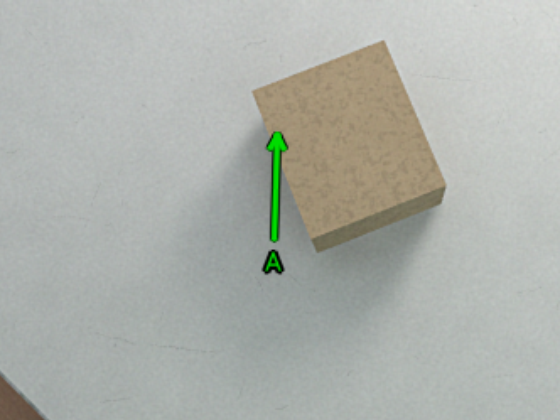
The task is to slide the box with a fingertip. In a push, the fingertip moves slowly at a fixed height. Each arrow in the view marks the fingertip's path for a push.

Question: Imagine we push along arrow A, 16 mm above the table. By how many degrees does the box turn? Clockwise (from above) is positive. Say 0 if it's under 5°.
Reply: 14

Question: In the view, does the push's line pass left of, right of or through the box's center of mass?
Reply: Left of it

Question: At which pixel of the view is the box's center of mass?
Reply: (349, 149)

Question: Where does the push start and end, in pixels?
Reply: From (274, 239) to (277, 134)
